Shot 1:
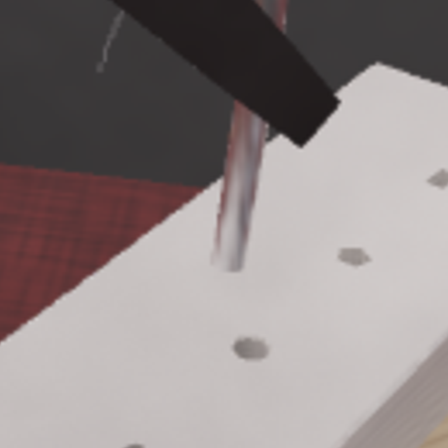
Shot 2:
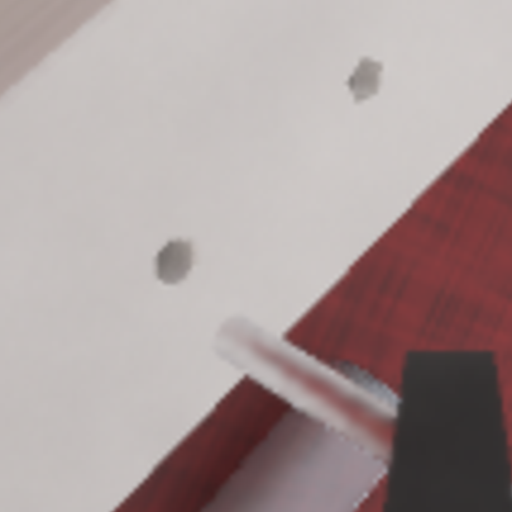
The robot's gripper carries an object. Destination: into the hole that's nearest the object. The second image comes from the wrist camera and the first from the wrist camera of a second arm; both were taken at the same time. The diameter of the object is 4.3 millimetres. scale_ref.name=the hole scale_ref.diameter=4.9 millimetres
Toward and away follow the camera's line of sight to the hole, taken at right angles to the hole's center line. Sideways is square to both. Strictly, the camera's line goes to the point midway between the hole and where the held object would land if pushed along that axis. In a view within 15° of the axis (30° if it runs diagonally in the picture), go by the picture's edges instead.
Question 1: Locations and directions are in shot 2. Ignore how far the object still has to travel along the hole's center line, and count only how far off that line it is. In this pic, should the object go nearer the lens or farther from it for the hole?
Farther

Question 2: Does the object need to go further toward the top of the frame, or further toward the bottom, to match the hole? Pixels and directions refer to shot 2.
Further toward the top
